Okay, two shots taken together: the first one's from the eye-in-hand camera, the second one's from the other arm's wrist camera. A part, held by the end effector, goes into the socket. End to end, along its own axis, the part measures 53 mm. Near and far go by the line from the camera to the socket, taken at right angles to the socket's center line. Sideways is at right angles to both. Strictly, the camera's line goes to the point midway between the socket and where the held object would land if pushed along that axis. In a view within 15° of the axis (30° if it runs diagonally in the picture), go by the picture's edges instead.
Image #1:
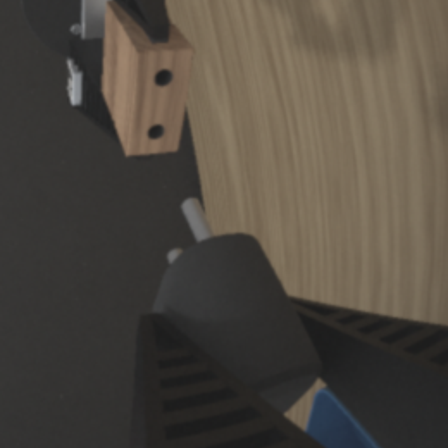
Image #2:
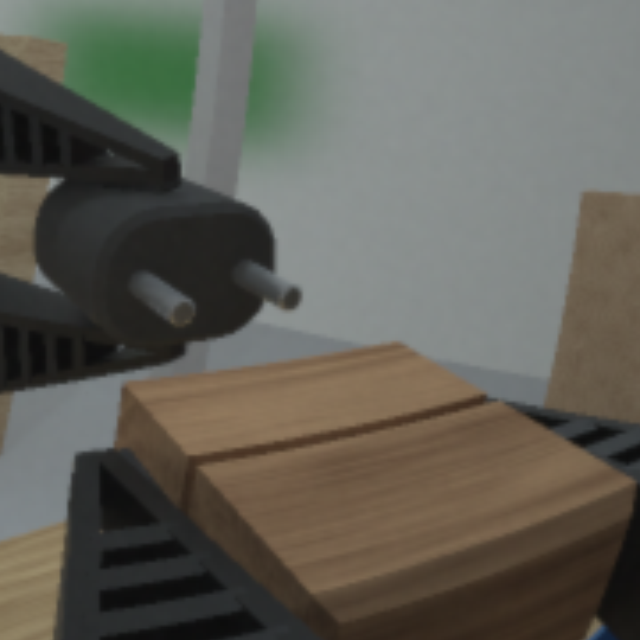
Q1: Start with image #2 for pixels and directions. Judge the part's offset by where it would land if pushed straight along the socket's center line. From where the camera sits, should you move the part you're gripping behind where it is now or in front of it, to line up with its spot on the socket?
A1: In front

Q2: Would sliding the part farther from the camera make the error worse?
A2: Yes

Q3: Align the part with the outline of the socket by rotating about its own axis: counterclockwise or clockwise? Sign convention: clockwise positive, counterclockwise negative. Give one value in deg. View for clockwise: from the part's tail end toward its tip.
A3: -0.3

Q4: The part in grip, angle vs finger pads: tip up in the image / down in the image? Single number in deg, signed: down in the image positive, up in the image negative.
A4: 0.0

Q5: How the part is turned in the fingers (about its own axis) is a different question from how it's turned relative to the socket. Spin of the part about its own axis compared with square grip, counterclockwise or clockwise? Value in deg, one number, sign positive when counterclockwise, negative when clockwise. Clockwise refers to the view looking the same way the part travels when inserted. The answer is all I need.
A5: 7.0

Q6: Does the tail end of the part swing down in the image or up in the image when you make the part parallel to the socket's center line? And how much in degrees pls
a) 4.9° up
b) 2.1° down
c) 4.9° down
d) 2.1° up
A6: d
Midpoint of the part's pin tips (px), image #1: (181, 229)
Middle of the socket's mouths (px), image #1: (159, 105)
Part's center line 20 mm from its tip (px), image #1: (207, 289)
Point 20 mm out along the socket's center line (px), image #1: (181, 146)
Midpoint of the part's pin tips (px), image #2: (239, 306)
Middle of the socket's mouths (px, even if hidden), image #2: (257, 430)
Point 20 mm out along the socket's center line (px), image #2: (187, 365)
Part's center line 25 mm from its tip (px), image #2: (171, 265)
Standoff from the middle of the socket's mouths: 35 mm
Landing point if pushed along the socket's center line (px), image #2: (367, 397)
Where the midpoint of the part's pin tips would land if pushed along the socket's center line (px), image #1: (148, 147)
